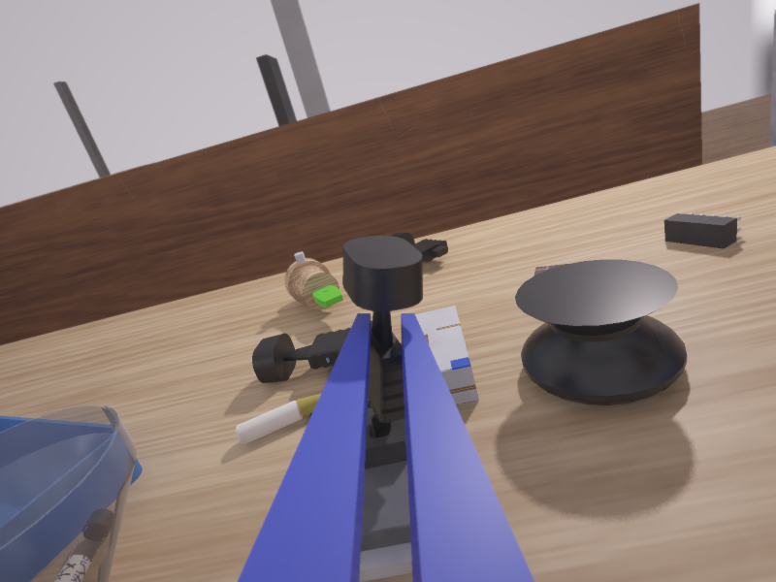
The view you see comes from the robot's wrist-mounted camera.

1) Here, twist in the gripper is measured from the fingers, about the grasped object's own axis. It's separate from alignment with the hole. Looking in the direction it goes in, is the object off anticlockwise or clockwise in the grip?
anticlockwise
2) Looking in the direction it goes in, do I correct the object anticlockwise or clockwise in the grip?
clockwise
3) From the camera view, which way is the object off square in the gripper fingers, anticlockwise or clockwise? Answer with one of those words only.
anticlockwise
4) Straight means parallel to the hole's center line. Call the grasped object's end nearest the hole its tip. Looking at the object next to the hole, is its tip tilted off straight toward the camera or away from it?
Its tip is tilted off away from the camera.
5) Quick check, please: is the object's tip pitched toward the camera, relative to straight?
No
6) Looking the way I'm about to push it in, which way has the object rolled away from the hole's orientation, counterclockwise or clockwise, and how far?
Counterclockwise, 20°.
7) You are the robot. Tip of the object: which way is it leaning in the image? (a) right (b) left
b
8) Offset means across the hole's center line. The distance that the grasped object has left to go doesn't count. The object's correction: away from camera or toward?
Toward the camera.
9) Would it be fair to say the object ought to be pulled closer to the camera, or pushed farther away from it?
pulled
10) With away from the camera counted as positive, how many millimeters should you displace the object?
-1.5 mm
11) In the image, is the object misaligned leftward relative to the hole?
No
